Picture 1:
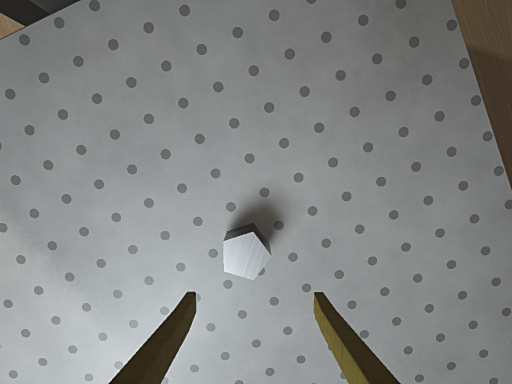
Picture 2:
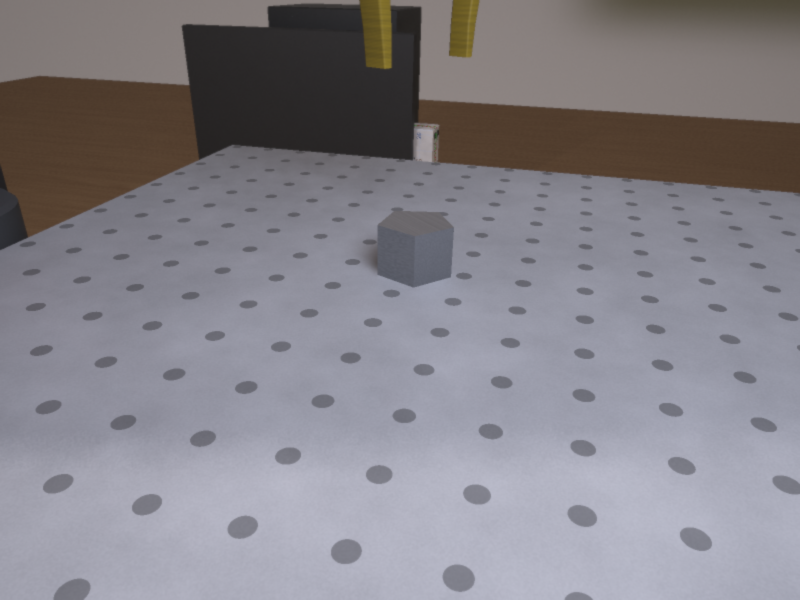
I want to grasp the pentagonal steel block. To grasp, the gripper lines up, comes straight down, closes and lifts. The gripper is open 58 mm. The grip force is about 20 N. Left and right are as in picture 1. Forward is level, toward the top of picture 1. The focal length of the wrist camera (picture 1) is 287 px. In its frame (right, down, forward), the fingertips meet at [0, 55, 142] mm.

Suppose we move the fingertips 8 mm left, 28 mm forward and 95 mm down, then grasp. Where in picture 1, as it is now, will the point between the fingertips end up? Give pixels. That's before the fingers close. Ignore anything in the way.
[245, 208]

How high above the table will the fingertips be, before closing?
8 mm

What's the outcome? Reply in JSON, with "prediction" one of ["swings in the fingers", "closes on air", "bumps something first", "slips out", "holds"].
{"prediction": "closes on air"}

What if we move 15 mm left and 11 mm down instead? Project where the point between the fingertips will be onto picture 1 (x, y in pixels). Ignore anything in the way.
[227, 291]

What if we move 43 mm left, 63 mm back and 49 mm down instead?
[192, 351]

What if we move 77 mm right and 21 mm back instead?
[407, 340]

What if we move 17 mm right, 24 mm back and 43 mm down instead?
[281, 303]
